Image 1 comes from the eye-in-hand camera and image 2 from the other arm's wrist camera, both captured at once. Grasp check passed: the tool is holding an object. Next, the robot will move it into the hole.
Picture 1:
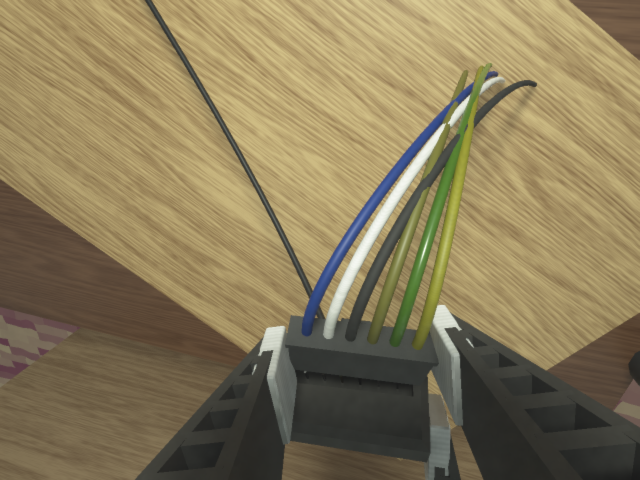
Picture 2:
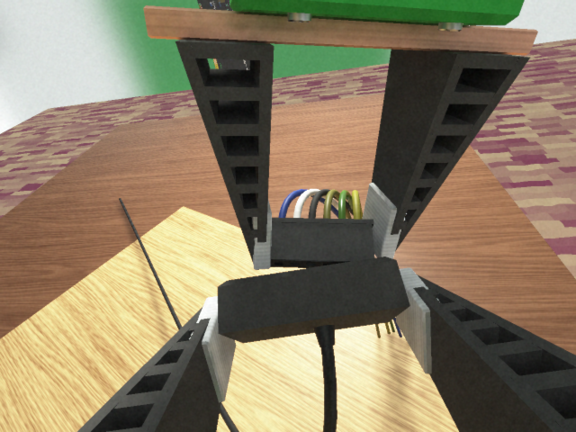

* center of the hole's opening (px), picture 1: (349, 374)
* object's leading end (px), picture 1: (355, 363)
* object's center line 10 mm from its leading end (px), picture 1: (358, 349)
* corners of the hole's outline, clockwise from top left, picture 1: (293, 356), (412, 367), (413, 396), (288, 381)
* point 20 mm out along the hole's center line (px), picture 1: (343, 347)
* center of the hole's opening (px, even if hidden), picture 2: (316, 280)
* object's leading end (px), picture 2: (319, 265)
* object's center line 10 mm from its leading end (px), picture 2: (319, 240)
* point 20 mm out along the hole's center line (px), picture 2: (307, 229)
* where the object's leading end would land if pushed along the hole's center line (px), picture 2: (321, 280)
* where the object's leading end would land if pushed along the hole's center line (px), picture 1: (356, 371)
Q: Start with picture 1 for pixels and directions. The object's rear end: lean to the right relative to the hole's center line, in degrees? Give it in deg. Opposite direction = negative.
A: 9.9
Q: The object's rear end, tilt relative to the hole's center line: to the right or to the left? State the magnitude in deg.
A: 9.9° right
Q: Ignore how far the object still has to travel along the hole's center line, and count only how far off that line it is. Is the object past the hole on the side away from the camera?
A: Yes
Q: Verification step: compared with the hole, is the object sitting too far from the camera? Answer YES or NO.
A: YES
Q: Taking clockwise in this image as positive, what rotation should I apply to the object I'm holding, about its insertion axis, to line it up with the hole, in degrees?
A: +2.6°
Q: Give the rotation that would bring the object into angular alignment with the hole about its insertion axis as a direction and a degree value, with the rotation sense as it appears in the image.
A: clockwise 2.6 deg
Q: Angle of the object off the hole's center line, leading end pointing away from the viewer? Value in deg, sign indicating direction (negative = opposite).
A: 1.5
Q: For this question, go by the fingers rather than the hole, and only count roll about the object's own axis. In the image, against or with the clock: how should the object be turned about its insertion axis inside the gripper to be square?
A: against the clock
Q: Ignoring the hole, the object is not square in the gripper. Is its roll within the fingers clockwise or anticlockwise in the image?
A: Clockwise
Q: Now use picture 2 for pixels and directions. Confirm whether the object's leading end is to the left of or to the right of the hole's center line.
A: right
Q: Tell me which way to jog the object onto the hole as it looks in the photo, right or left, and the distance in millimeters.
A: Left, 2 millimeters
